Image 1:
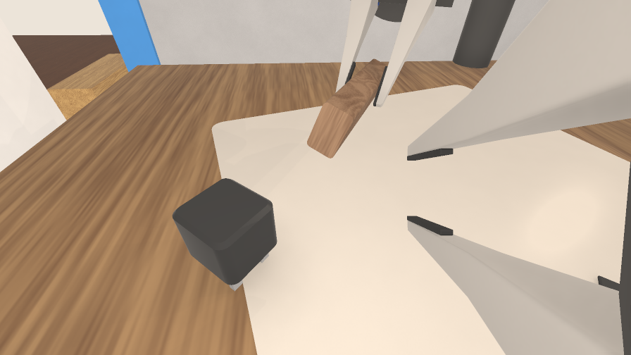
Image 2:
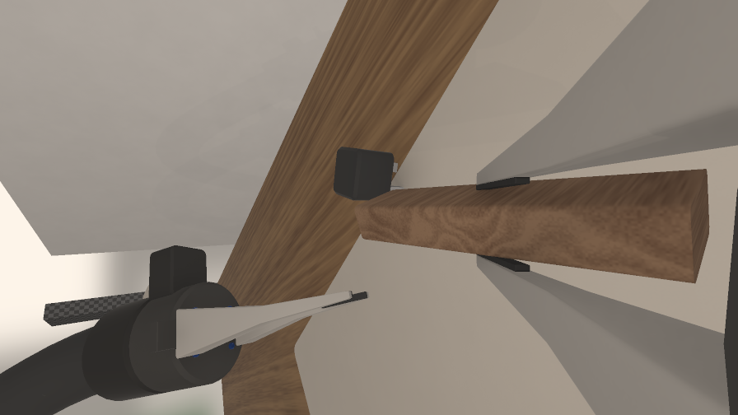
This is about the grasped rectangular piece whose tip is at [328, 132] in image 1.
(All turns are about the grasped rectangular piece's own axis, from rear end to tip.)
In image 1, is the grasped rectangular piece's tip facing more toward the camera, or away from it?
toward
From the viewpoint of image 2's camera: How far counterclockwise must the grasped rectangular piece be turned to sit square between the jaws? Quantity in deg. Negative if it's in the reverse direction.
-19.7
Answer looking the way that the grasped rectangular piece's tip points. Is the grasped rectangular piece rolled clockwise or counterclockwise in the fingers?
counterclockwise
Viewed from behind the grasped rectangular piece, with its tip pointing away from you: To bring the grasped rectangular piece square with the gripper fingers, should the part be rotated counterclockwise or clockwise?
clockwise
